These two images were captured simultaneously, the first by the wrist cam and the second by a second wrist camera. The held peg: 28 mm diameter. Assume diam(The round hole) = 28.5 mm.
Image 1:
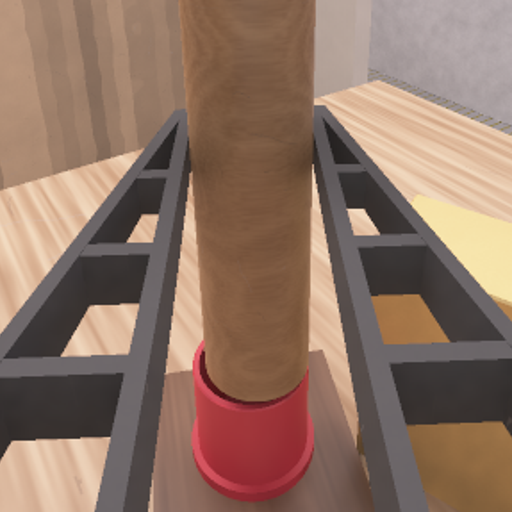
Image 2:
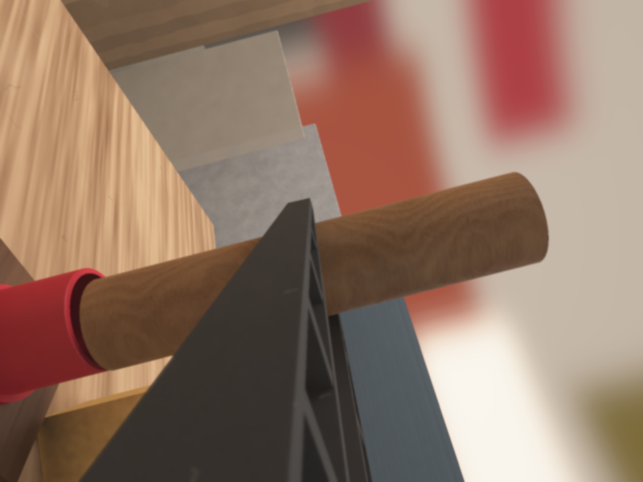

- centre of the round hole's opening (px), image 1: (250, 359)
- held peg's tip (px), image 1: (257, 357)
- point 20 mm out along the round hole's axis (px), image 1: (248, 303)
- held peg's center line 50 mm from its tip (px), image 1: (252, 200)
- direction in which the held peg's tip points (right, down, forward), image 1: [0.02, 0.92, 0.40]
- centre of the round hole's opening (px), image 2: (99, 318)
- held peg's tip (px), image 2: (108, 323)
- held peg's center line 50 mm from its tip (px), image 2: (267, 283)
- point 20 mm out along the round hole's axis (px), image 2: (162, 302)
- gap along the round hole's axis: 0.002 m
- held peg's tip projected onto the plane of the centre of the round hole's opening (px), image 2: (100, 325)
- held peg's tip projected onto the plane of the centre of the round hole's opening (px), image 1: (257, 363)
